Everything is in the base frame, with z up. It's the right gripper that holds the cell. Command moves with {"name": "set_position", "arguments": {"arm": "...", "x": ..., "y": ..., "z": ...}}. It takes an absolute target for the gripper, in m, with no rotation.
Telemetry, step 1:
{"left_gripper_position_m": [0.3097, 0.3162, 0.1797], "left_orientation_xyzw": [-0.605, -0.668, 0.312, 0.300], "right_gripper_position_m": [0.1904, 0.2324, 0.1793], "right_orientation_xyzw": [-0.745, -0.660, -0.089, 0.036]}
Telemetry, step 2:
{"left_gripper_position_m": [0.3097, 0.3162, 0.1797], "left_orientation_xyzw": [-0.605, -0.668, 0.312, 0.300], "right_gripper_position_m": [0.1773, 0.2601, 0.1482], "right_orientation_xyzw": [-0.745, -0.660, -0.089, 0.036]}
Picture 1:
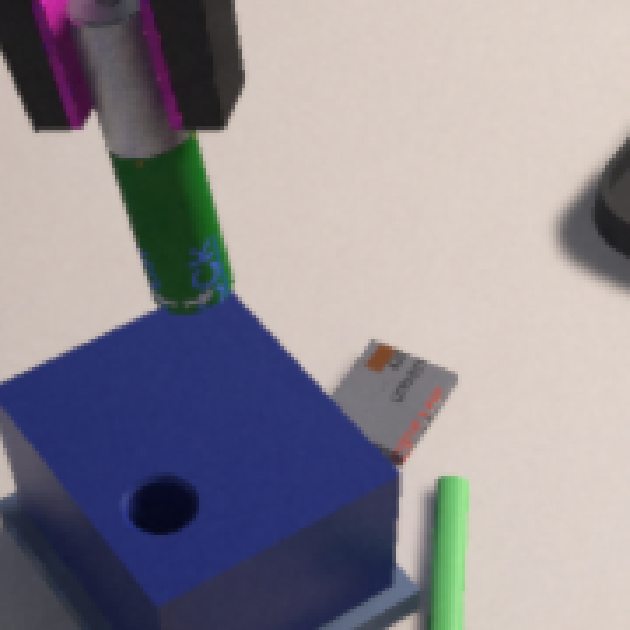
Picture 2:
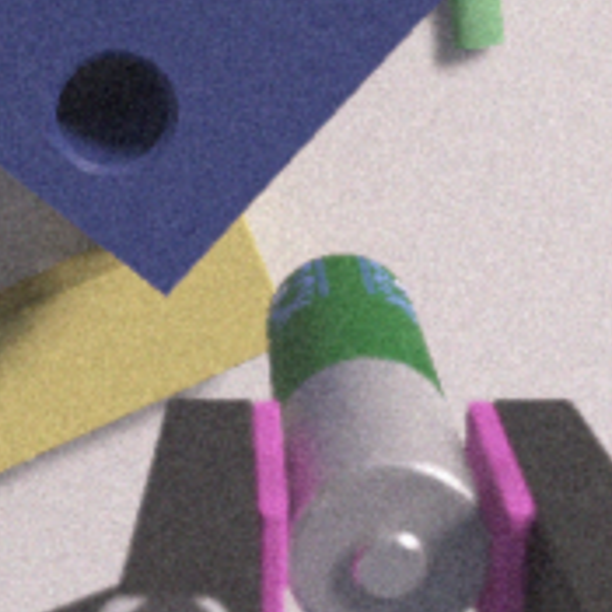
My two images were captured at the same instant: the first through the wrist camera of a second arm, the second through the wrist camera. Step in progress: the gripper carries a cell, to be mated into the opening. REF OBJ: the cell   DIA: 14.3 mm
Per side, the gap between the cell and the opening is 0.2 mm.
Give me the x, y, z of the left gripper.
[0.3097, 0.3162, 0.1797]
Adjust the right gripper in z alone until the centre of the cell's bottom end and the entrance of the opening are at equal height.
{"name": "set_position", "arguments": {"arm": "right", "x": 0.1773, "y": 0.2601, "z": 0.0826}}
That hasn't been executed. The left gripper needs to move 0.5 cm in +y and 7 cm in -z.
{"name": "set_position", "arguments": {"arm": "left", "x": 0.3097, "y": 0.3212, "z": 0.1097}}
